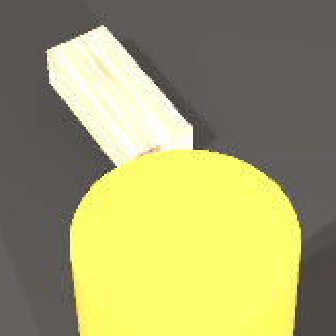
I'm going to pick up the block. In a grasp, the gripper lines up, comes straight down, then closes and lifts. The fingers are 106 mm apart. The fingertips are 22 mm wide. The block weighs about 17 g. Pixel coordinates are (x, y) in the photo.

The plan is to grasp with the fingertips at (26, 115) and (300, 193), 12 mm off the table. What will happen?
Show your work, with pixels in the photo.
Way in: clear.
The fingers overlap it by 6 mm from their tips.
They meet a corner or a slope.
That's too steep for friction to hold.
Answer: It slips out as the fingers close.
